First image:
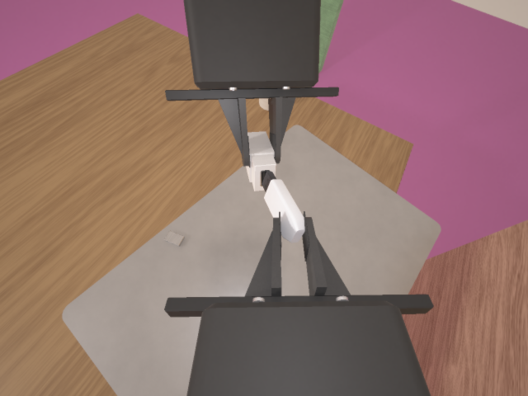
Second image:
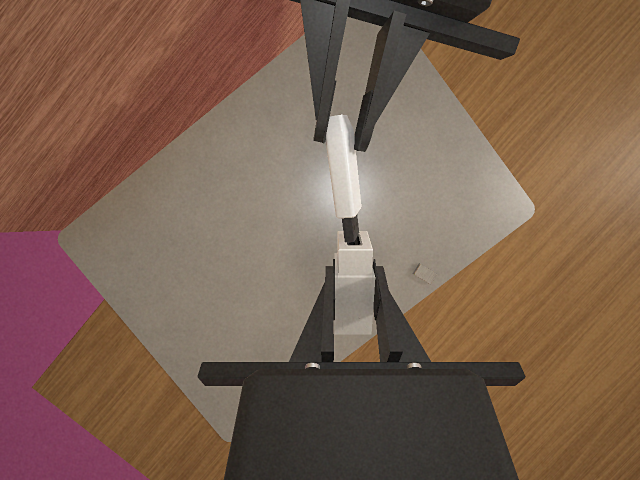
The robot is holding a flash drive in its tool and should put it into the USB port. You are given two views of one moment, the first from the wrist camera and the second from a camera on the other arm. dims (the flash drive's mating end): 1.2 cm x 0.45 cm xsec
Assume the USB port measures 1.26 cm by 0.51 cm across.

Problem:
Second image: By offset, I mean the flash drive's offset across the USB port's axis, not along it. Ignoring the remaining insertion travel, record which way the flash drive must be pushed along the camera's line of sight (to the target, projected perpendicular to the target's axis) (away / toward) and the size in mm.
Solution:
Away, 2 mm
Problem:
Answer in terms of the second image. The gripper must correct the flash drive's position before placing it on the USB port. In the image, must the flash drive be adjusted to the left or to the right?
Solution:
To the right
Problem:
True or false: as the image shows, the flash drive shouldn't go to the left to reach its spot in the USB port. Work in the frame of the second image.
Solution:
True
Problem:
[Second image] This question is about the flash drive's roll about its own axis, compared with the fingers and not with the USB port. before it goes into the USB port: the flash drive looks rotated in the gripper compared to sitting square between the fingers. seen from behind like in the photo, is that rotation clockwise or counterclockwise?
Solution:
clockwise
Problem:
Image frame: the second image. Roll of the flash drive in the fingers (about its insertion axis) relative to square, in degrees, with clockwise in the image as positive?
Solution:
20°
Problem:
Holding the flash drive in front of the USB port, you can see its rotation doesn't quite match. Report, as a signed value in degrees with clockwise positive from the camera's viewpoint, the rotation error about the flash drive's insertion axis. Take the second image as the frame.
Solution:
+16 degrees
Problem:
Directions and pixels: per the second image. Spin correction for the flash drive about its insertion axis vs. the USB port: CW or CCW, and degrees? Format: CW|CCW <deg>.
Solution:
CCW 16
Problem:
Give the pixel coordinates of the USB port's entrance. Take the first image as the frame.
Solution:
(265, 178)
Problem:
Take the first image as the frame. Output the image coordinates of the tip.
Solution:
(266, 177)
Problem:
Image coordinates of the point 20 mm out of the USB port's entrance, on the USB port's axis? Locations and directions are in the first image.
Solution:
(271, 197)
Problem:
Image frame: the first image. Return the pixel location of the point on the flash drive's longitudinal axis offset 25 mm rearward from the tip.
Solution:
(279, 202)
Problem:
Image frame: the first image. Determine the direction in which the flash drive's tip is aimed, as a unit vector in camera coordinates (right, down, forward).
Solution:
[-0.35, -0.67, 0.65]
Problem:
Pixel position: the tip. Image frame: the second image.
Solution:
(352, 237)
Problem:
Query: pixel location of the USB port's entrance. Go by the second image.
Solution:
(353, 239)
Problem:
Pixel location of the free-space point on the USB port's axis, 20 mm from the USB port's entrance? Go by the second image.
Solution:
(355, 197)
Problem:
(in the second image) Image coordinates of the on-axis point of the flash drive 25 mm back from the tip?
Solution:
(345, 183)
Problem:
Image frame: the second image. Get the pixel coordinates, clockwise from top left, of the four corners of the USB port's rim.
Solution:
(347, 234), (358, 234), (360, 244), (349, 244)
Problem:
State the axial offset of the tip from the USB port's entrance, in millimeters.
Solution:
2
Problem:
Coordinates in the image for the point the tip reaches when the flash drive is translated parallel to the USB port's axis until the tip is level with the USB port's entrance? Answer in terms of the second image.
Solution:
(352, 240)
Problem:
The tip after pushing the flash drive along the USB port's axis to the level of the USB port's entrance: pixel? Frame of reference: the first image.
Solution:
(266, 176)
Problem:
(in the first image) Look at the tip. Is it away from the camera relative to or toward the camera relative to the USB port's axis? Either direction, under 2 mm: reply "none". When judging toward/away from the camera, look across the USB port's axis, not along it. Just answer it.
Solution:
none
